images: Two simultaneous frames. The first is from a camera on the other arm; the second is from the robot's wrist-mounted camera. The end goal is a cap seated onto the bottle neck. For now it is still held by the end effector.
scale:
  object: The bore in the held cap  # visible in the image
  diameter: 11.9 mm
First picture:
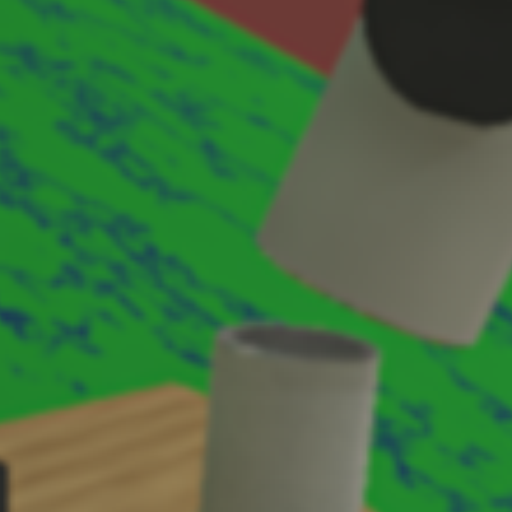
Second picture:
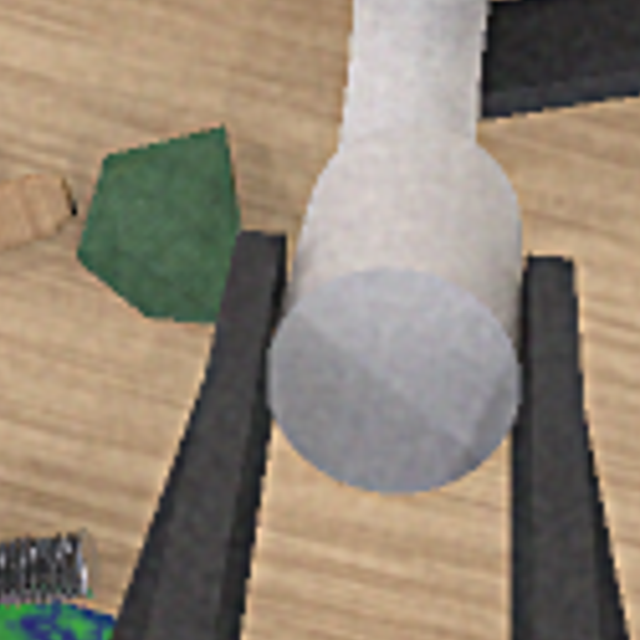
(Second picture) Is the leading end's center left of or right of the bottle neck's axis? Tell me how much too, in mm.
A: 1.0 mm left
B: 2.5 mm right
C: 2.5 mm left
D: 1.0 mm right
D
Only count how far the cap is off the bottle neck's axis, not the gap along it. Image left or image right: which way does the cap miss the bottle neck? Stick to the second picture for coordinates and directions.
Image right
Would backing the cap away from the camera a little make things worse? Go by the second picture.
No
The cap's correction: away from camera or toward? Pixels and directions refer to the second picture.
Away from the camera.
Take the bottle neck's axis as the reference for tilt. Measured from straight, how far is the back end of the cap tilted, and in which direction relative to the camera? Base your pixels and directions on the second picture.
19°, toward the camera
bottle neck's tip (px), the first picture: [297, 340]
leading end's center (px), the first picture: [364, 291]
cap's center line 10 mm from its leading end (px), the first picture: [428, 158]
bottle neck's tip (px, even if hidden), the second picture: [400, 229]
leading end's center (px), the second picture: [414, 224]
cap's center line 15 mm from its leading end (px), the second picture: [403, 307]
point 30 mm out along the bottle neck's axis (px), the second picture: [375, 518]
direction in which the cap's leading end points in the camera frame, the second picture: [-0.01, -0.33, 0.95]
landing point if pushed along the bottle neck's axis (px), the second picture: [417, 188]
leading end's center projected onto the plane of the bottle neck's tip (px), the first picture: [357, 352]
